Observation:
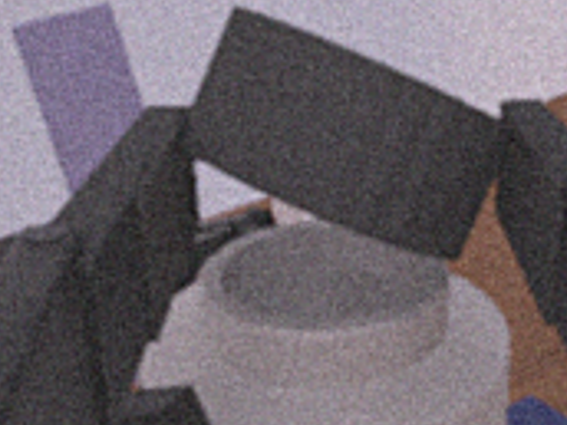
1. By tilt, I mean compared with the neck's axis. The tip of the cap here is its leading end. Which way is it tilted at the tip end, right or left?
left

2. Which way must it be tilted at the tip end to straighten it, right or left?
right

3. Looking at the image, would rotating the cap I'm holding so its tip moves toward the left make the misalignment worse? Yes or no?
Yes

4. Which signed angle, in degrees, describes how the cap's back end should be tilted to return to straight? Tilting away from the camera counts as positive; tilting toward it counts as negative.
-16°

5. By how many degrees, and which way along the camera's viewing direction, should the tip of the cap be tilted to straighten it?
16° away from the camera

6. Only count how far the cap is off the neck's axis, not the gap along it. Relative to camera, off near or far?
Near

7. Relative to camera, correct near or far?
Far

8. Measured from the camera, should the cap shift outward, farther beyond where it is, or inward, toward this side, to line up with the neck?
Outward
